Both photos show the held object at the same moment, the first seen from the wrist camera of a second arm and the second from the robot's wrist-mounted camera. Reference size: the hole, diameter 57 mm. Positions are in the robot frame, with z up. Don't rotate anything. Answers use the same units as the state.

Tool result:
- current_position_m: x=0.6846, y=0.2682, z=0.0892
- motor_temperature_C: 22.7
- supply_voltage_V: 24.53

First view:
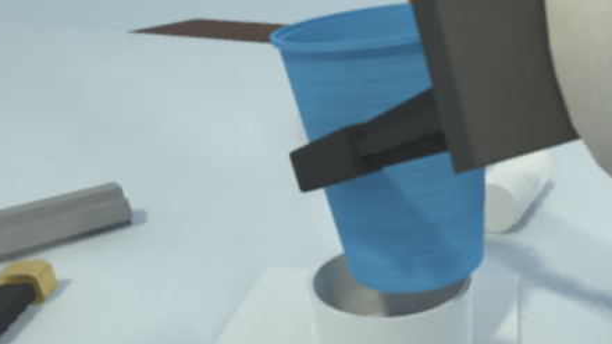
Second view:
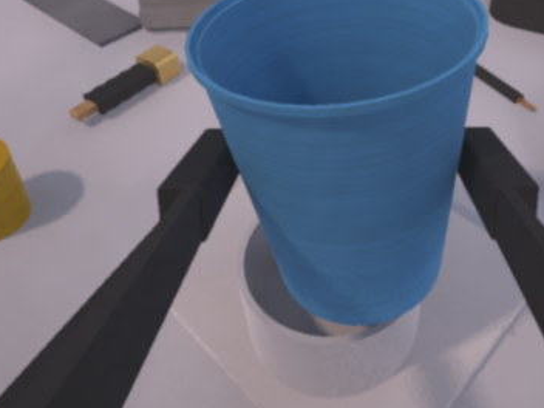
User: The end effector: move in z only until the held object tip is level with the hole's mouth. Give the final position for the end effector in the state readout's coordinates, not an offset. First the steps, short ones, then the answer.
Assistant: Now at x=0.6846, y=0.2682, z=0.0892
Move by x=0.0000, y=0.0000, z=-0.0065
x: 0.6846 + 0.0000 = 0.6846
y: 0.2682 + 0.0000 = 0.2682
z: 0.0892 - 0.0065 = 0.0827
Answer: x=0.6846, y=0.2682, z=0.0827
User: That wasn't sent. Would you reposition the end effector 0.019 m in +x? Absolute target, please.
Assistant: x=0.7036, y=0.2682, z=0.0892
